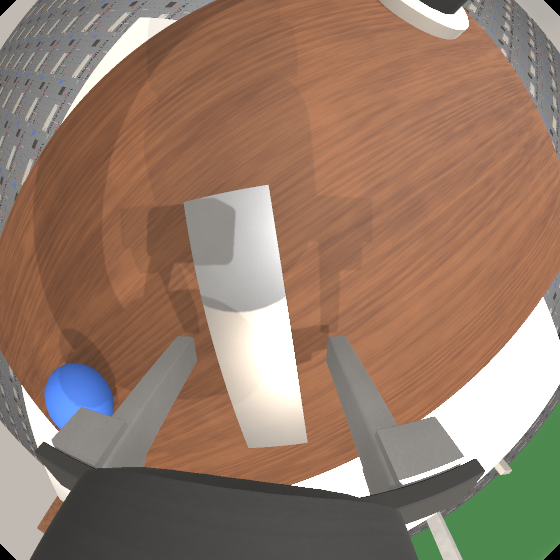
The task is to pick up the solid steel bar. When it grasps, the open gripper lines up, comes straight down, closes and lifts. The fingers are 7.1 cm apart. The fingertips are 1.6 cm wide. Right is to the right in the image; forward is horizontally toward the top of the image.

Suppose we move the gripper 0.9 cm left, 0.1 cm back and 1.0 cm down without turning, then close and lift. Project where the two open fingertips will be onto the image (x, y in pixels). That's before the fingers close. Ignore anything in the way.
(187, 340) and (307, 341)

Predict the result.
It's held firmly, and lifts cleanly.

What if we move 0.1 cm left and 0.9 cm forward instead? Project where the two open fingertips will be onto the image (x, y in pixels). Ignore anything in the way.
(192, 333) and (325, 332)

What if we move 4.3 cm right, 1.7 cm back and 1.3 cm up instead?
(275, 390) and (401, 379)

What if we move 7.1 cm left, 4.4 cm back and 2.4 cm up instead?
(100, 412) and (197, 433)

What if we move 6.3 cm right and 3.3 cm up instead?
(320, 387) and (455, 367)
